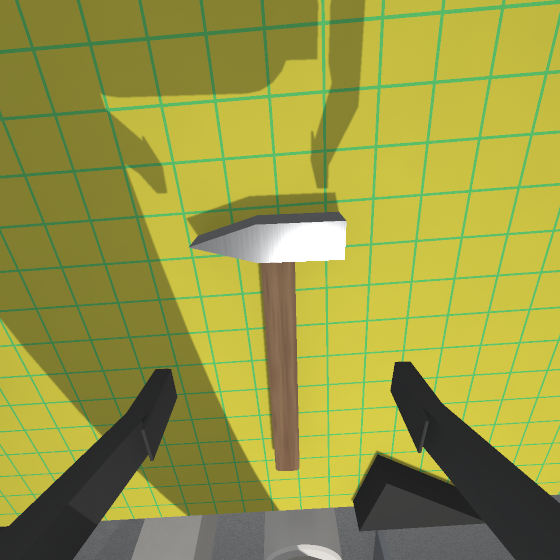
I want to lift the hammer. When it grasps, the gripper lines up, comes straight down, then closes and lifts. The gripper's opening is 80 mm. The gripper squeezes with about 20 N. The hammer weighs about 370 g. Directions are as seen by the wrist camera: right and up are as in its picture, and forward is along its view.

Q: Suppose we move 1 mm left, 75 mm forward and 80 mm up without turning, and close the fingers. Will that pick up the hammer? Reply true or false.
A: false
